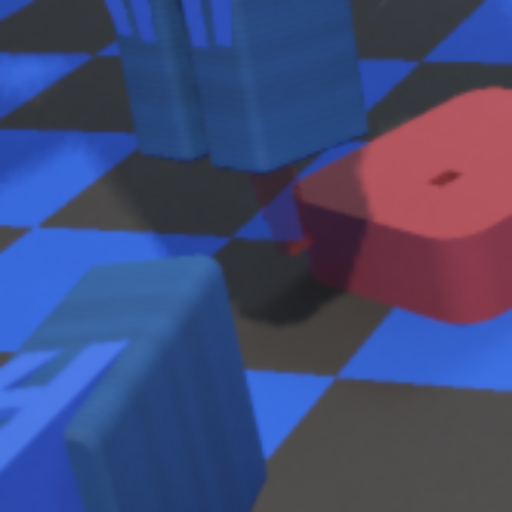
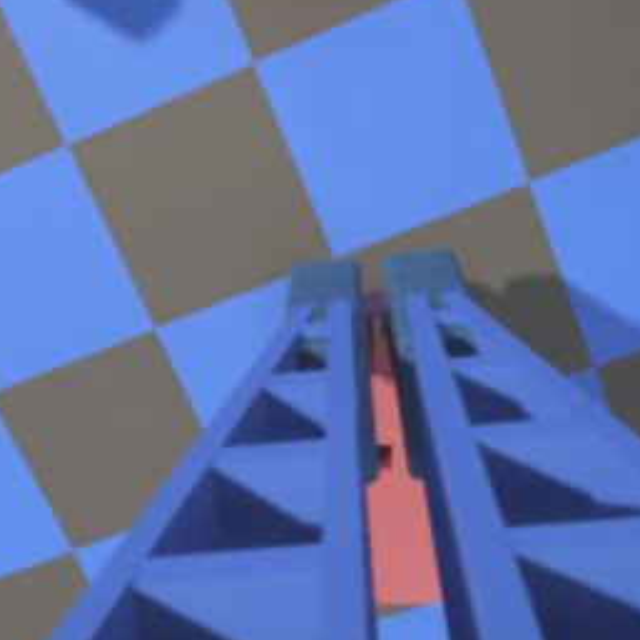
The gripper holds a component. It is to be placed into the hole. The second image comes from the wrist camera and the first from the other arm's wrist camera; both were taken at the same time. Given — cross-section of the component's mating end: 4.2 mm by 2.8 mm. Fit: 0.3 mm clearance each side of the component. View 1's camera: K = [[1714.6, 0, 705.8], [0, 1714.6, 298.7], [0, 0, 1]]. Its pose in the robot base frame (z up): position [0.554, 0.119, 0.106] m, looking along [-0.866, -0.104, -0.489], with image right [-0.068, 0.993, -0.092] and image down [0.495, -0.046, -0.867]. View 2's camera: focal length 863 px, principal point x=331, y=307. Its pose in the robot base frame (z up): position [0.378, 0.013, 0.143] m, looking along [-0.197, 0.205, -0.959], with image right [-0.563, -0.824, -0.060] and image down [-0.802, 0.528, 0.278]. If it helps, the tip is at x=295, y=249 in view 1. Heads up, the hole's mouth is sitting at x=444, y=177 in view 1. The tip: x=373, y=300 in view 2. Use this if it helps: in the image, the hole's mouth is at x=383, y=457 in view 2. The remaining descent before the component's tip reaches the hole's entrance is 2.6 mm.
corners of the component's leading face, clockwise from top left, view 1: x=278, y=254, x=299, y=240, x=313, y=243, x=292, y=257
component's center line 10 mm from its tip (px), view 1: x=275, y=186
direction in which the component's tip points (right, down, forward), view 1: [0.16, 0.86, 0.49]
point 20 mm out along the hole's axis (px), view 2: x=382, y=511
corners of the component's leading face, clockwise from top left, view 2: x=364, y=289, x=380, y=287, x=382, y=311, x=366, y=313
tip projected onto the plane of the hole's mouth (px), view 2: x=373, y=296
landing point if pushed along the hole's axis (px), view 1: x=299, y=265
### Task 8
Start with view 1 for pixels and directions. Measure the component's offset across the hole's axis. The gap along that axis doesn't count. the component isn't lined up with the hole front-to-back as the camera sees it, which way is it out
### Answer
forward, toward the camera
